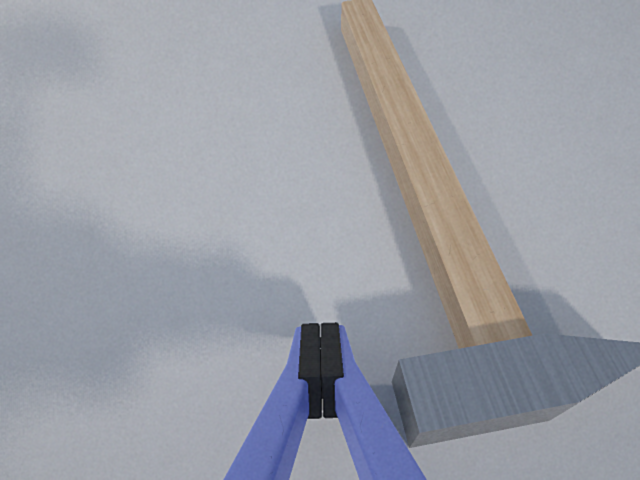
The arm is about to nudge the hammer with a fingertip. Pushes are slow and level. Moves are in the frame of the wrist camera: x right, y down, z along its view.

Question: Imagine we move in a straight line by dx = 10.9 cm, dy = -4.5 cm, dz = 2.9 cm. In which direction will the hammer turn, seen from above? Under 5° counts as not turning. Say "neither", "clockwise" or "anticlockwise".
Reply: clockwise

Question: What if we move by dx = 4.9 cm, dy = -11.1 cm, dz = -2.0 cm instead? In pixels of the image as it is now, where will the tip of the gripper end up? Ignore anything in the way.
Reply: [471, 11]
